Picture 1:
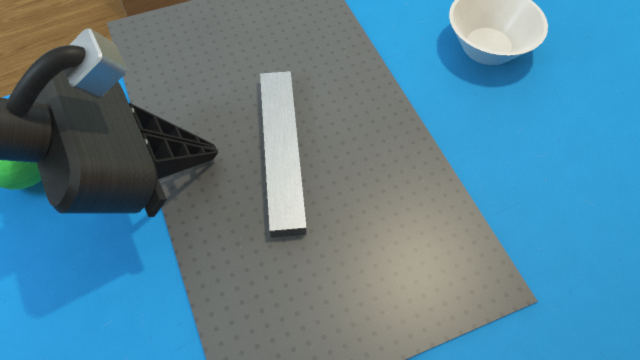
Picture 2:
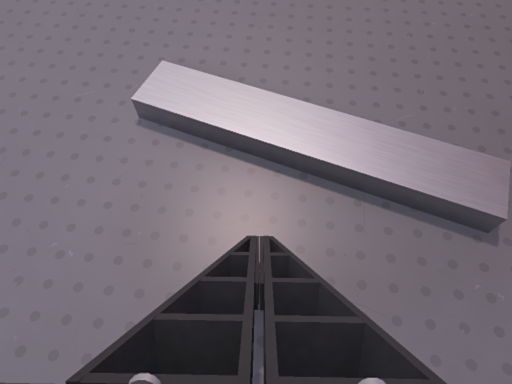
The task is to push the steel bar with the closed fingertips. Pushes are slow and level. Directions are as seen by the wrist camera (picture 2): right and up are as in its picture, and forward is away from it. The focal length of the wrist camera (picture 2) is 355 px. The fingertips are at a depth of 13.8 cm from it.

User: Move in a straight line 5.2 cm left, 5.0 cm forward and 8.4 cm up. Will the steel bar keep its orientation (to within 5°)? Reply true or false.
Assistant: false

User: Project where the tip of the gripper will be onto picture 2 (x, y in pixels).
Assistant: [160, 75]

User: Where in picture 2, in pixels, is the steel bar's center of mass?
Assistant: [307, 137]
